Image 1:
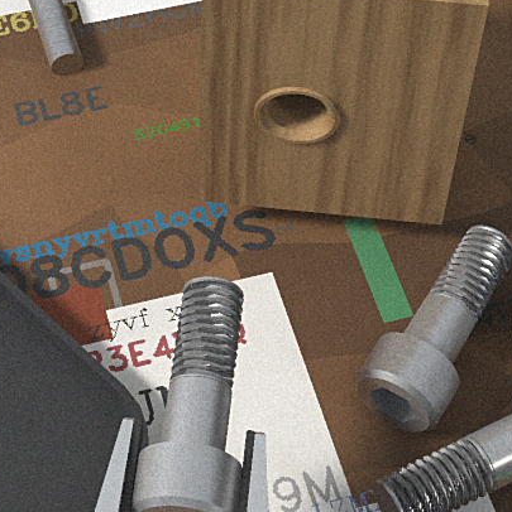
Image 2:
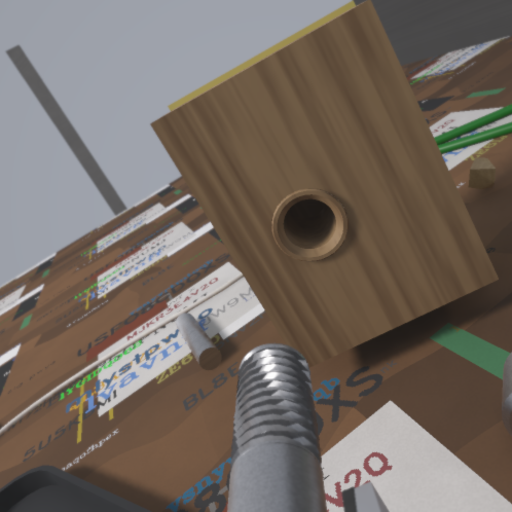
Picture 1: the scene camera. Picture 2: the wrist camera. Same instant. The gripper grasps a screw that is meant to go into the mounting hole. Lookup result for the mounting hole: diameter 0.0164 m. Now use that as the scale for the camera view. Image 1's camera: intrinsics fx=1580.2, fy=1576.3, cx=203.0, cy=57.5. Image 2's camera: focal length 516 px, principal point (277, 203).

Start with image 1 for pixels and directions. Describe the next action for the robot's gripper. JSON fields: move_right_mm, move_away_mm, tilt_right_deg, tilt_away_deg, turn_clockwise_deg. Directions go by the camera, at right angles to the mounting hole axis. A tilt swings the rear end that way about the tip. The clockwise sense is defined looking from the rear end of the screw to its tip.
{"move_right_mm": 16.5, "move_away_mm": -8.6, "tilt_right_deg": 0, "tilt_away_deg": -3, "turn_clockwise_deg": 0}
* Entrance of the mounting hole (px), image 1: (297, 117)
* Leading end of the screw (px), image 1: (213, 290)
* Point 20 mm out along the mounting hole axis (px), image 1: (291, 177)
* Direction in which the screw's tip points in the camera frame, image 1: [0.12, -0.79, 0.60]
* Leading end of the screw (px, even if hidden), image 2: (274, 371)
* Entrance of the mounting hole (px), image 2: (310, 226)
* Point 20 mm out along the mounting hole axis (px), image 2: (314, 251)
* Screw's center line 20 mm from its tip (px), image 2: (275, 443)
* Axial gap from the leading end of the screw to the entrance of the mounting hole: 52 mm
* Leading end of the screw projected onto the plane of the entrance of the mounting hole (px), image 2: (274, 271)
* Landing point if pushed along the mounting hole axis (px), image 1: (234, 130)

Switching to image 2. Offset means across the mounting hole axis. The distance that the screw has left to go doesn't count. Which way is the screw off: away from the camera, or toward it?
away

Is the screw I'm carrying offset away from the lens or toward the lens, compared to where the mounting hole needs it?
It's offset away from the lens.

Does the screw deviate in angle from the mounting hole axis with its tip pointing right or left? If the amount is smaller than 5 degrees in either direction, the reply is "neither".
neither
